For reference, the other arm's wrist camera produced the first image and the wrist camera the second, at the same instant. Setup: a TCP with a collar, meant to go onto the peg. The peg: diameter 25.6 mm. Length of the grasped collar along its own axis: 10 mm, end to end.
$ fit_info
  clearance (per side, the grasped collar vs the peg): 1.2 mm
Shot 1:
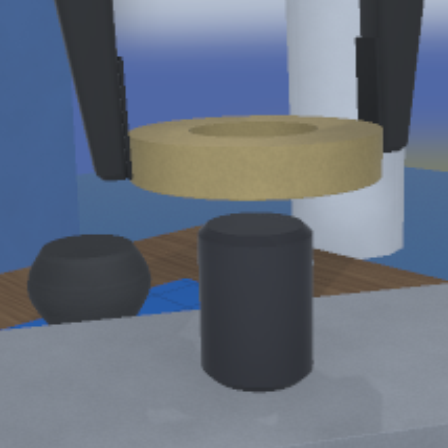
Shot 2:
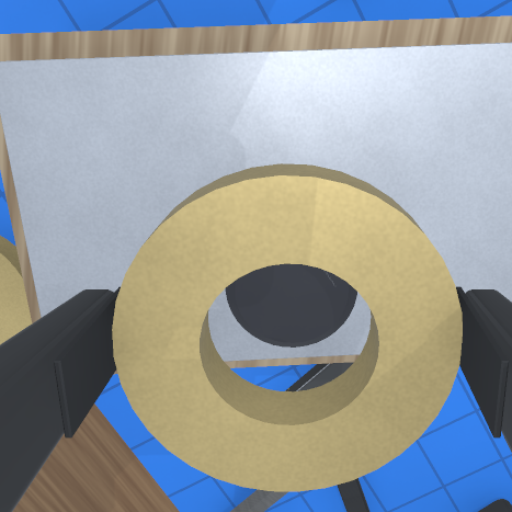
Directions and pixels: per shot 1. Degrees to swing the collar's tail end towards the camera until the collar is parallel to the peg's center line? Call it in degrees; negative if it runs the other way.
0
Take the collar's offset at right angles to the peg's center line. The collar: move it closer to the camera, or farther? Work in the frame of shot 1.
Farther
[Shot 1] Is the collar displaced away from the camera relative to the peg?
No
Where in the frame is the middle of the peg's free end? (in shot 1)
[254, 223]
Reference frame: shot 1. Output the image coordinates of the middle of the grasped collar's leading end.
[253, 174]
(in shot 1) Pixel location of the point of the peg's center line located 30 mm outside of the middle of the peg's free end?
[252, 88]
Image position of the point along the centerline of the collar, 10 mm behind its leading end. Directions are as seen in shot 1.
[252, 129]
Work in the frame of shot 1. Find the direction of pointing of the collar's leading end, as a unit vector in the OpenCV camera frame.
[0.03, 0.98, 0.17]
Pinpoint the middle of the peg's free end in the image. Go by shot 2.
[291, 291]
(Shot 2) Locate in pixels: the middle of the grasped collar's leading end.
[290, 320]
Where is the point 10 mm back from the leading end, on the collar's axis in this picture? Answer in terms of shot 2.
[289, 347]
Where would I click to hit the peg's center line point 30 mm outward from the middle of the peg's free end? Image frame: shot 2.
[291, 372]
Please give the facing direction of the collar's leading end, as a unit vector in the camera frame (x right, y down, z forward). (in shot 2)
[-0.04, -0.31, 0.95]
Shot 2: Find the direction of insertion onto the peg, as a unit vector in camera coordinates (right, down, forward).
[-0.04, -0.31, 0.95]
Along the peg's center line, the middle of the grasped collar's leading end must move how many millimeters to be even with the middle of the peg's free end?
11 mm
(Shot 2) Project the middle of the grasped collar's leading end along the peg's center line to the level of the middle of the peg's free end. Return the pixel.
[290, 295]
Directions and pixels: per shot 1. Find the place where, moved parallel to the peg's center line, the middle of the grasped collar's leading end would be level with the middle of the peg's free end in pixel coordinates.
[254, 224]
